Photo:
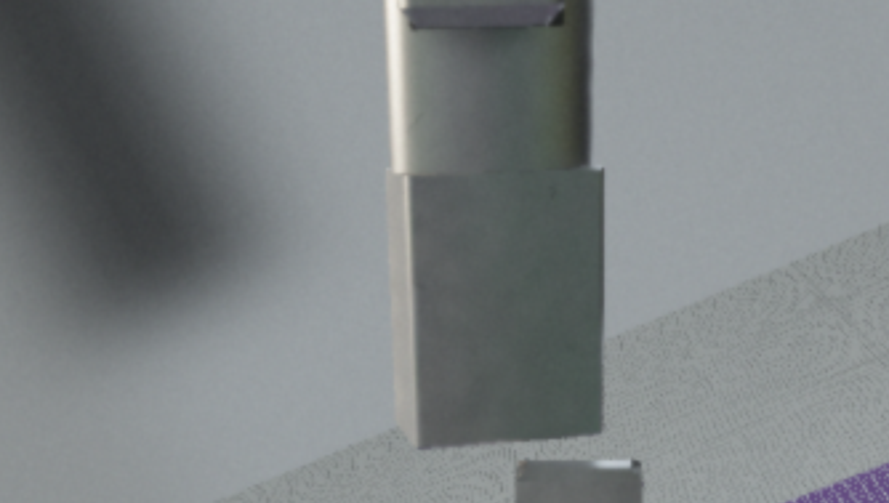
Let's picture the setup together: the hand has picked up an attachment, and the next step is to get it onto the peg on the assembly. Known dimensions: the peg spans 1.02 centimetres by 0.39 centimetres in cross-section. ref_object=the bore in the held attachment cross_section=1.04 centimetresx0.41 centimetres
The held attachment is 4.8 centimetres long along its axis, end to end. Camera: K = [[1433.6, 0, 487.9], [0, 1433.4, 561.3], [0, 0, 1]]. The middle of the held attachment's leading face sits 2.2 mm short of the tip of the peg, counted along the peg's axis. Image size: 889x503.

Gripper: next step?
Turn the attachment 17.1° clockwise, as seen from its back end. Shift the attachment 6.5 mm right and 2.7 mm toward the camera. Then push it straight on.
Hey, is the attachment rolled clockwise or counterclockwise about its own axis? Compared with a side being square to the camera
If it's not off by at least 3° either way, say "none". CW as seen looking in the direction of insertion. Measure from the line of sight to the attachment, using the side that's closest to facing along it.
Counterclockwise
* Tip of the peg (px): (578, 463)
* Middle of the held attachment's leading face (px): (497, 429)
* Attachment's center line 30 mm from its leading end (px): (490, 37)
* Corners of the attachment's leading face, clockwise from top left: (394, 424), (572, 410), (605, 435), (415, 451)
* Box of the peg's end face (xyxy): [516, 457, 642, 470]
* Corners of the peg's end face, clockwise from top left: (517, 457), (640, 457), (642, 469), (516, 470)
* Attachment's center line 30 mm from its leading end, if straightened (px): (490, 37)
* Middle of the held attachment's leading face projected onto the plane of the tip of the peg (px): (498, 455)
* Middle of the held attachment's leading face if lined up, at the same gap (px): (578, 437)
